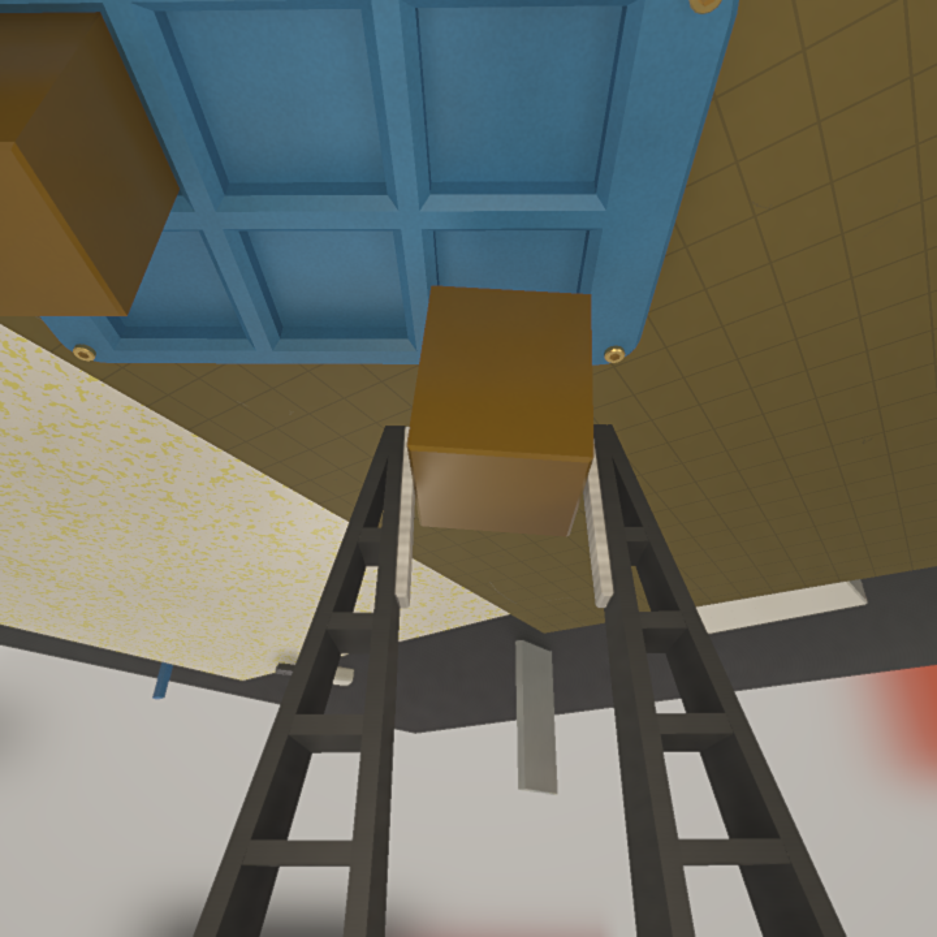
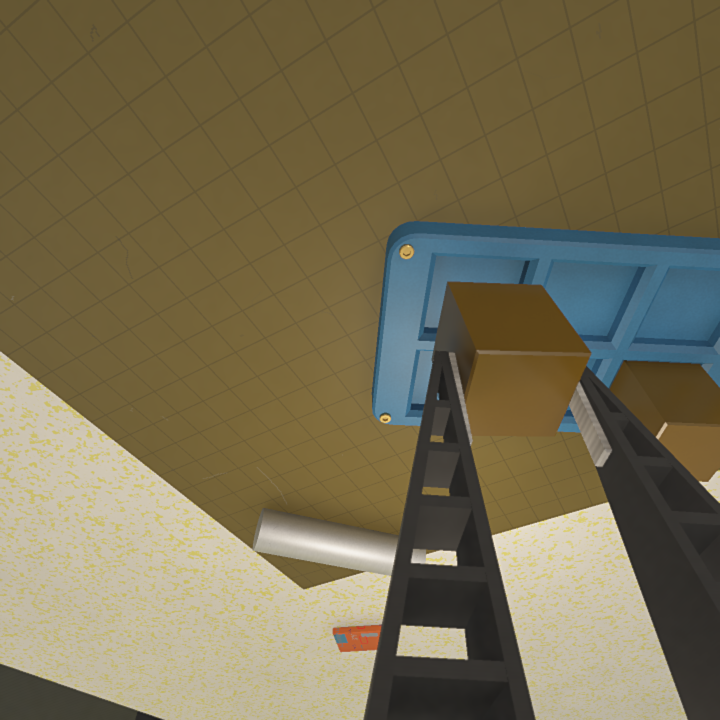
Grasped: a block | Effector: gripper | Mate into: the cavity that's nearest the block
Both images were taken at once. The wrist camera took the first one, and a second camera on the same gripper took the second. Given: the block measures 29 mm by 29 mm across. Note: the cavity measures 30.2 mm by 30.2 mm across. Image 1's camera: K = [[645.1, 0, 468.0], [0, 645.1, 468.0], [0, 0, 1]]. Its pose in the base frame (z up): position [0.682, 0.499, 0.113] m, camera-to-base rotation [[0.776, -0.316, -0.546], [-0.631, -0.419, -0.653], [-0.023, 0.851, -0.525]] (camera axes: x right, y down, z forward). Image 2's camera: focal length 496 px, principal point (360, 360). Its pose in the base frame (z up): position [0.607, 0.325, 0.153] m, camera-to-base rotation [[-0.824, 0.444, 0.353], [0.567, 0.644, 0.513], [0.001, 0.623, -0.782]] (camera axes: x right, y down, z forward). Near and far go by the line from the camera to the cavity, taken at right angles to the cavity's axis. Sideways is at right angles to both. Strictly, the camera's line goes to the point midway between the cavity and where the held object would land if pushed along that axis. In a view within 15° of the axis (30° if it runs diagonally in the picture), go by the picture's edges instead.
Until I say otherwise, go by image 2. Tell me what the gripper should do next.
Tilt the block's rear end 3.8 degrees left, pivoting on its leading end. Then guide it straight in.
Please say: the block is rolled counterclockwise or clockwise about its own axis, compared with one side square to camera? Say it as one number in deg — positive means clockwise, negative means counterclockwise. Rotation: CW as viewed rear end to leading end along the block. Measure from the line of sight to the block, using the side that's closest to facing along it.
33.2
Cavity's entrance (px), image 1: (508, 296)
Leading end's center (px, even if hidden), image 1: (507, 340)
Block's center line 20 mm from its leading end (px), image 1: (501, 423)
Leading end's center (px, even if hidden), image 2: (483, 322)
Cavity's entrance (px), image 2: (474, 301)
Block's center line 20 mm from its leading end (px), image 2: (501, 361)
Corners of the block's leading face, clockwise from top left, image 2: (448, 282), (538, 285), (514, 358), (433, 357)
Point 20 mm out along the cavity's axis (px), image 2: (486, 336)
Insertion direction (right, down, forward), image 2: [0.00, -0.62, 0.78]
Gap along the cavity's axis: 12 mm
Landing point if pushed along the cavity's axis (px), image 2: (476, 301)
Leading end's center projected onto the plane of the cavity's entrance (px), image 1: (506, 296)
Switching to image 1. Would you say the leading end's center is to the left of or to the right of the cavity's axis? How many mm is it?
0 mm
